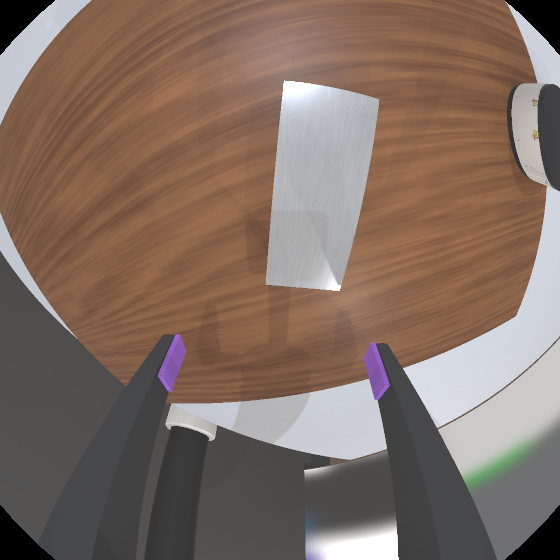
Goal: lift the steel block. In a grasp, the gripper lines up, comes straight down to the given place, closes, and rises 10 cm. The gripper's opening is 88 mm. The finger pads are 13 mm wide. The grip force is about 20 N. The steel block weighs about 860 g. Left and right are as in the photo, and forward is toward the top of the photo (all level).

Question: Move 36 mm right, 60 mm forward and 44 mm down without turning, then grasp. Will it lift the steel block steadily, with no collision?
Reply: Yes.

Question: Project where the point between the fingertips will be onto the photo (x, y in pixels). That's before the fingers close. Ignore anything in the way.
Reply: (350, 194)

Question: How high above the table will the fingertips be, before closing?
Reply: 15 mm

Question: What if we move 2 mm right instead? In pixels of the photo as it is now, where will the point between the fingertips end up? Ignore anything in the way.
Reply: (278, 350)

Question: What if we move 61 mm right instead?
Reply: (398, 345)
